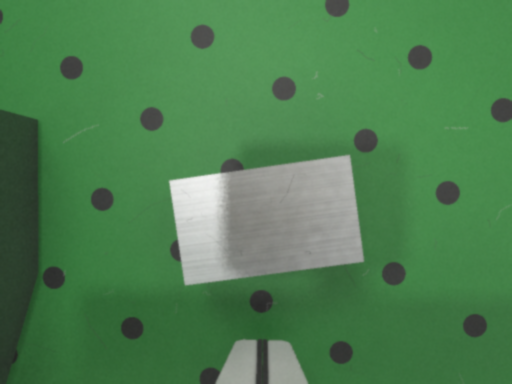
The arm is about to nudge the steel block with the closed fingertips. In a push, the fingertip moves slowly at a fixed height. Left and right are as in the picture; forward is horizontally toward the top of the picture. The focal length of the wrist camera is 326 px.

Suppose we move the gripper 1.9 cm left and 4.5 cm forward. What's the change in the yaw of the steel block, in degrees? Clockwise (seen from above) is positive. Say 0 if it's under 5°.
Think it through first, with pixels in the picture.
The push goes from (262, 346) to (202, 201).
In the picture, it goes mostly up.
The center of mass is at (266, 216).
The push's line passes left of the center of mass.
Pushing up, left of the center of mass, turns it clockwise.
Answer: 43
